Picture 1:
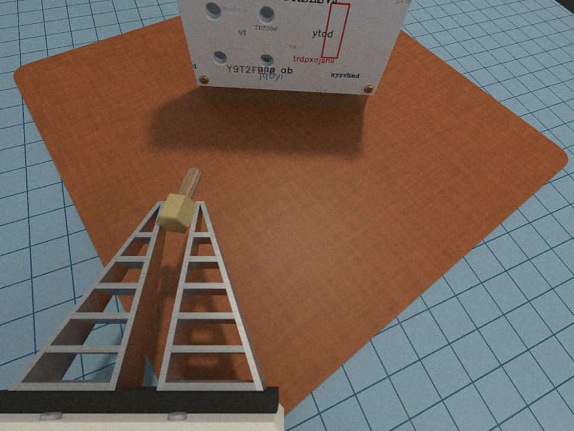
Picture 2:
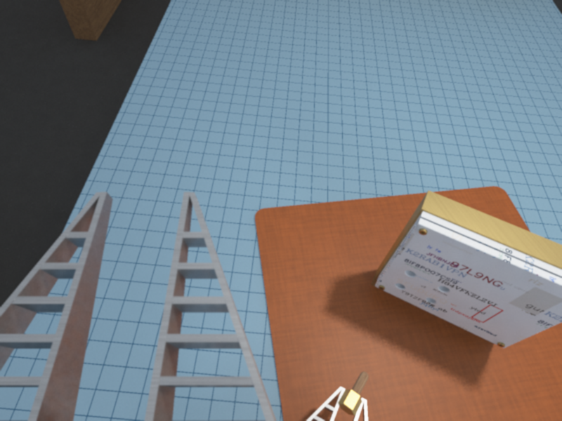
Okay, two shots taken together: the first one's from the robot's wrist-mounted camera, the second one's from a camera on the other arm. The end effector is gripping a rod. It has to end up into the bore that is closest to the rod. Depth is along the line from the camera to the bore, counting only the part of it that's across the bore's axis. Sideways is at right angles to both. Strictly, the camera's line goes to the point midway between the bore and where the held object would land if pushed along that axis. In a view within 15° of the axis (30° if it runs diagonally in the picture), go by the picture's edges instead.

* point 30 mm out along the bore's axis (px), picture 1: [214, 93]
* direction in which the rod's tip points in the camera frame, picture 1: [0.15, -0.82, 0.55]
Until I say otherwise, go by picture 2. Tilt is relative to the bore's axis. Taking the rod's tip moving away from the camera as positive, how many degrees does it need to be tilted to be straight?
-8°
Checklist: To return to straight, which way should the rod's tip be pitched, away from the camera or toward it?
The tip should be pitched 8° toward the camera.
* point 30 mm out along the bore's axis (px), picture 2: [389, 316]
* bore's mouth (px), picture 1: [219, 58]
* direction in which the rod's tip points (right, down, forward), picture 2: [0.58, -0.58, 0.57]
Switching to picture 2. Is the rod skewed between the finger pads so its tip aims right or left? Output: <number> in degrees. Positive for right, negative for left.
9
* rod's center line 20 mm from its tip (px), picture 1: [181, 203]
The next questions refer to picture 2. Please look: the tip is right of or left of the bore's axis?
left
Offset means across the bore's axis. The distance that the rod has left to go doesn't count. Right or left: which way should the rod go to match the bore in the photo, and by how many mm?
Right, 2.5 mm
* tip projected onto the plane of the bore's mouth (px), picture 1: [215, 58]
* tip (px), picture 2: [366, 372]
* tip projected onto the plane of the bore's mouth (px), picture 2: [397, 285]
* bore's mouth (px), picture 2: [399, 286]
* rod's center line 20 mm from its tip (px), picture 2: [353, 395]
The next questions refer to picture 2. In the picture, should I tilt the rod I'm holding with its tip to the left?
Yes
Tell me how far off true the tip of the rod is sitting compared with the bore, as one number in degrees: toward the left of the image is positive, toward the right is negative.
-8°
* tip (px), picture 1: [196, 169]
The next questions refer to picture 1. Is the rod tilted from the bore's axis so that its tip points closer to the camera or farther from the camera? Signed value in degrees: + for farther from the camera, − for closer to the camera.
4
